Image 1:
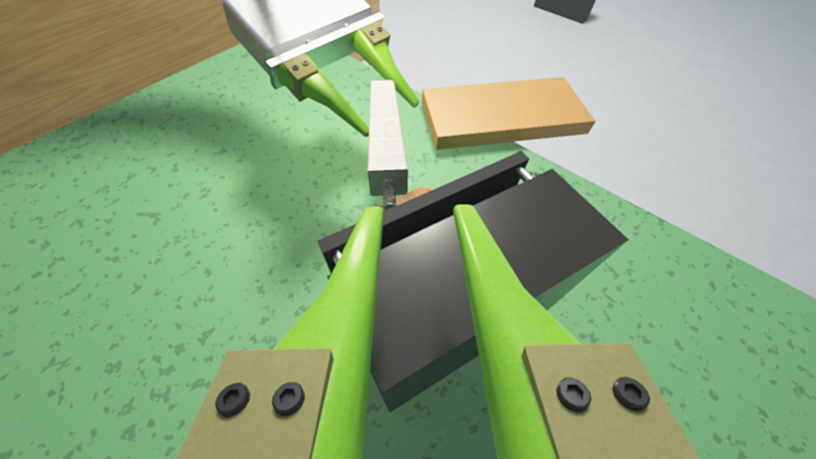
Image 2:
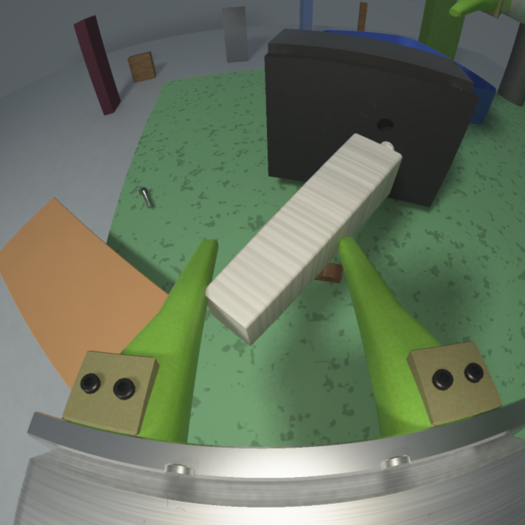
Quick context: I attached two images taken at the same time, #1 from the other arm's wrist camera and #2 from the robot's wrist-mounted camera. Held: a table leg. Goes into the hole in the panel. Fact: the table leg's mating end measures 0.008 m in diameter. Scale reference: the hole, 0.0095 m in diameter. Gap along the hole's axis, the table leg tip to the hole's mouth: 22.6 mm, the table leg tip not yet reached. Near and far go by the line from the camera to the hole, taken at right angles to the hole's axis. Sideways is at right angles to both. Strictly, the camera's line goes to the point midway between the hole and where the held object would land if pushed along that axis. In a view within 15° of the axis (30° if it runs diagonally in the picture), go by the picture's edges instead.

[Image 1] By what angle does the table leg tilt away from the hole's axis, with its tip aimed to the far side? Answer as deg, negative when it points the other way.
-9

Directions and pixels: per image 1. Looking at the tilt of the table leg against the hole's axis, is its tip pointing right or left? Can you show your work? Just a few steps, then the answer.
Tip at (389, 207)
50 mm back along its center line: (386, 148)
If it were straight, that would be at (354, 154)
The difference has a component of 30.2 px right
At about 1.49 px/mm, that's 30.2 / 1.49 = 20.3 mm
Its tail end leans asin(20.3 / 50) = 24° that way, so its tip points left
Answer: left

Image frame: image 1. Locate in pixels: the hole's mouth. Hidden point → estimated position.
(408, 234)

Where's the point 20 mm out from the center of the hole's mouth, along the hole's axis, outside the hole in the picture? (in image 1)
(391, 209)

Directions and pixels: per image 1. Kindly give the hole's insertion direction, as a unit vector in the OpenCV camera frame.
[0.50, 0.74, -0.46]

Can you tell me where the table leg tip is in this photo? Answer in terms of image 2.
(387, 148)

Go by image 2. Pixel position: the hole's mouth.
(385, 125)

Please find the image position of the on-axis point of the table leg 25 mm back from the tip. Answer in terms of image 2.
(367, 170)

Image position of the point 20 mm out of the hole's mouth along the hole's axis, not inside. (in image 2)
(387, 143)

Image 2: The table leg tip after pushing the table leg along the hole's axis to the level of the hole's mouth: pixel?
(384, 127)

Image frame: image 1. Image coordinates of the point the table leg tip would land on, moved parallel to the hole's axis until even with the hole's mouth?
(408, 235)

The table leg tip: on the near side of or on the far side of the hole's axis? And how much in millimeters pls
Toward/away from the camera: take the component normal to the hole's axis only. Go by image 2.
1.0 mm to the far side
